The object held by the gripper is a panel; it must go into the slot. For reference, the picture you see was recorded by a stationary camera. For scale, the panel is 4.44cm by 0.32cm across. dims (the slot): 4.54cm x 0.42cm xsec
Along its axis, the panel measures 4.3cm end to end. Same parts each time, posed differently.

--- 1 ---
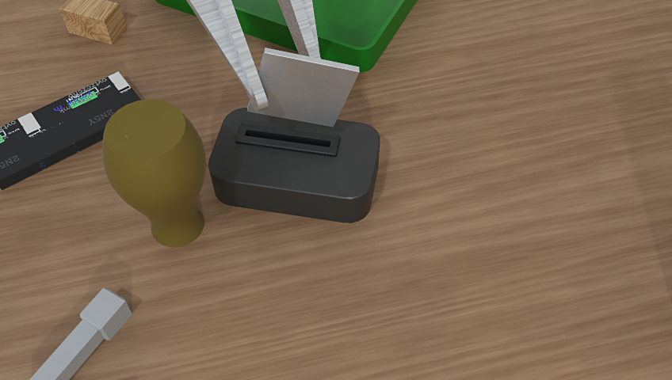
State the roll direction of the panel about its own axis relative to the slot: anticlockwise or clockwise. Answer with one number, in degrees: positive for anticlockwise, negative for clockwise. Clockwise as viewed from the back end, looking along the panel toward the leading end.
11
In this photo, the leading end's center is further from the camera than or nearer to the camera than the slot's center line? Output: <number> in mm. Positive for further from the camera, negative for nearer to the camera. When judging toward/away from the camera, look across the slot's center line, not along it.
0
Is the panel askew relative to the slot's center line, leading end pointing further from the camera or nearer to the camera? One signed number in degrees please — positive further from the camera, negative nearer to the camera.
5

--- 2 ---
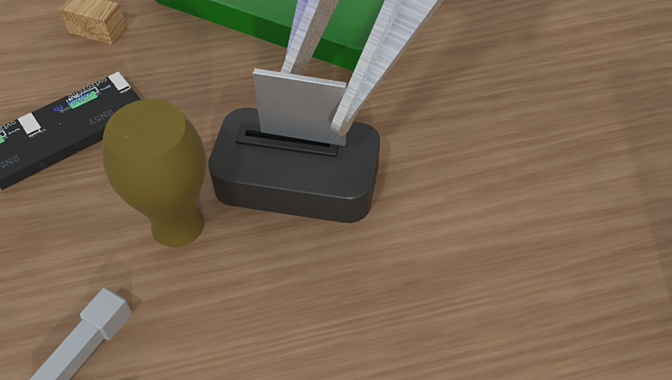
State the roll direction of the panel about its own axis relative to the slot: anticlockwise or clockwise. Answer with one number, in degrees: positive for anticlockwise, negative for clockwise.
-2
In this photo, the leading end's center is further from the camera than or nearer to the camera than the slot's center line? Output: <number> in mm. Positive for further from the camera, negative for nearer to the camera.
-3
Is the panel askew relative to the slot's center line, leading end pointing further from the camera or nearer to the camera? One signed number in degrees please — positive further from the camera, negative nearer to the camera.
0

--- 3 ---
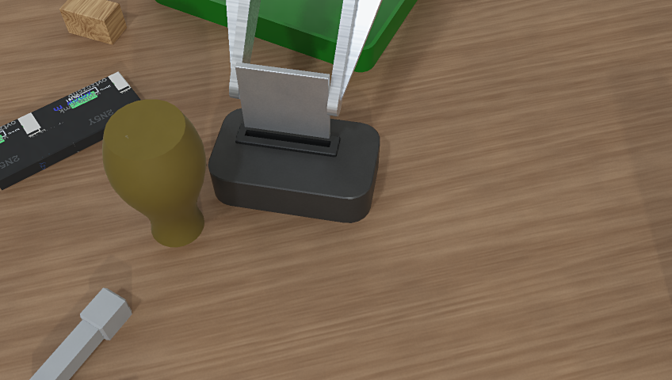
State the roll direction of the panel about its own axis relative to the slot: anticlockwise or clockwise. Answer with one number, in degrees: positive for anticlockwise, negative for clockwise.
0
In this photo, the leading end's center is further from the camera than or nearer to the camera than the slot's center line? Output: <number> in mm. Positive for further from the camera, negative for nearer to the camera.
0
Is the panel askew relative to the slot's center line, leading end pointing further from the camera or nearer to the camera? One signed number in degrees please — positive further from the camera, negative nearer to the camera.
0

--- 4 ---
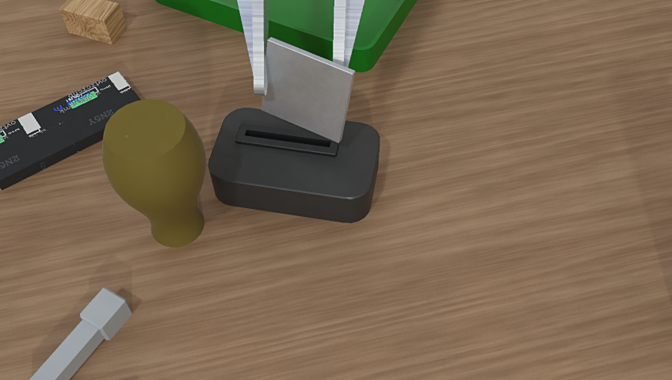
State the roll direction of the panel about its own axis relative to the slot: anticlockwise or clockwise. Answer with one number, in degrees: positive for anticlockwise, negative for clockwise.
-15
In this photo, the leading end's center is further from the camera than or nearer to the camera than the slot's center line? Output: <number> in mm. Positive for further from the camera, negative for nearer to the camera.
-2
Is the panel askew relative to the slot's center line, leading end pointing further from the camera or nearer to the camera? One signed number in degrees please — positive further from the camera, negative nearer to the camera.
-7
